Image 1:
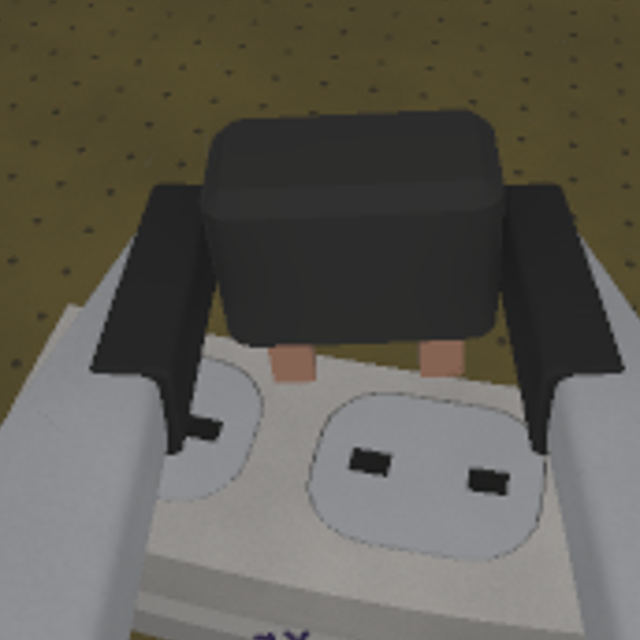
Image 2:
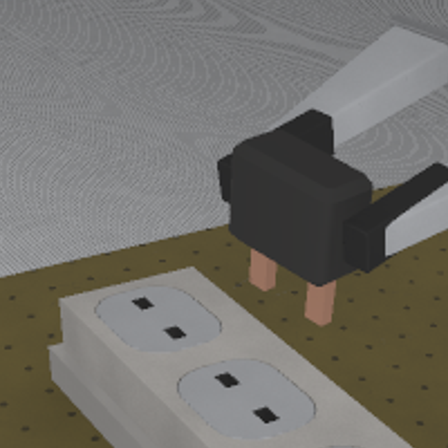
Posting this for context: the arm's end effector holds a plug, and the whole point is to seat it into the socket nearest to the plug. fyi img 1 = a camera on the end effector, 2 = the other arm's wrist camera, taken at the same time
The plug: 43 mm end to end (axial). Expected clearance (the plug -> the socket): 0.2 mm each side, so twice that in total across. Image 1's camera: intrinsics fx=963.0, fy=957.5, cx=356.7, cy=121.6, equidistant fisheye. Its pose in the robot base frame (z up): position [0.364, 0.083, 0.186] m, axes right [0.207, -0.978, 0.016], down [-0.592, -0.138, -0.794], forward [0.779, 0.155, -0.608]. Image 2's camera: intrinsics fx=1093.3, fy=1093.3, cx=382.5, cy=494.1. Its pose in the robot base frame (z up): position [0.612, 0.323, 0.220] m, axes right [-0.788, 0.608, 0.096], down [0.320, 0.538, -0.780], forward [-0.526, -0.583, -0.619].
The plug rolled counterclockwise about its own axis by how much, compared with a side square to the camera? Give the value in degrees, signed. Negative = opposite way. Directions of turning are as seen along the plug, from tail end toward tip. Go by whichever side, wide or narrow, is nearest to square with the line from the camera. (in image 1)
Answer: -3
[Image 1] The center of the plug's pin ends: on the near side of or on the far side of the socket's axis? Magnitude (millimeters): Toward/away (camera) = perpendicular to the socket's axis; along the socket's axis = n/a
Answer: near side, 5 mm
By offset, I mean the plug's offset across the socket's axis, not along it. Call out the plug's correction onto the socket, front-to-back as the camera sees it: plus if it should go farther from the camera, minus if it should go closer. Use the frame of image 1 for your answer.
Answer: +5 mm
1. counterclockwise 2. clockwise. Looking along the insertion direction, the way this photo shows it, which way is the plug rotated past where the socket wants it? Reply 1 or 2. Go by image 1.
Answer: 1
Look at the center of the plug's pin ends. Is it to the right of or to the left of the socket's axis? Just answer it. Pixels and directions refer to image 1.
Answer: left
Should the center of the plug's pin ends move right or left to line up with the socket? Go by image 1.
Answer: right
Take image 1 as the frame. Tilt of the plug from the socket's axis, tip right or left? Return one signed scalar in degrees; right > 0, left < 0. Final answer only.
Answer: +4
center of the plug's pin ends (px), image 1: (368, 371)
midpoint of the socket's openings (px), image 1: (429, 472)
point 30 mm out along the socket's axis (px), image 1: (442, 375)
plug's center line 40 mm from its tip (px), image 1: (351, 169)
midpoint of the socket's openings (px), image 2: (246, 397)
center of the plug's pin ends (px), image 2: (289, 302)
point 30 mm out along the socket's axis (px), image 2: (248, 310)
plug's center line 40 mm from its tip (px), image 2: (302, 170)
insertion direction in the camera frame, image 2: [-0.10, 0.78, 0.62]
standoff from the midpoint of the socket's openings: 36 mm
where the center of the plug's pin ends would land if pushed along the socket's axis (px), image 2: (284, 409)
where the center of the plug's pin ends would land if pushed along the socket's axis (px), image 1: (363, 491)
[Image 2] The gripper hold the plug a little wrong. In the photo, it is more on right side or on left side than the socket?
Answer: Right side
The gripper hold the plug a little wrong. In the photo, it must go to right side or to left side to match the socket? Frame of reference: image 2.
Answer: Left side
